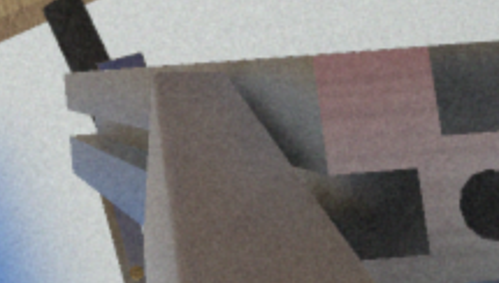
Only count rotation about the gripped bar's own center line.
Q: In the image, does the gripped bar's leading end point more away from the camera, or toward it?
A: Away
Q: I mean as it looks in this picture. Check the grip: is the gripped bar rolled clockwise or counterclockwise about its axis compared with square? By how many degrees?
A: Counterclockwise, 4°
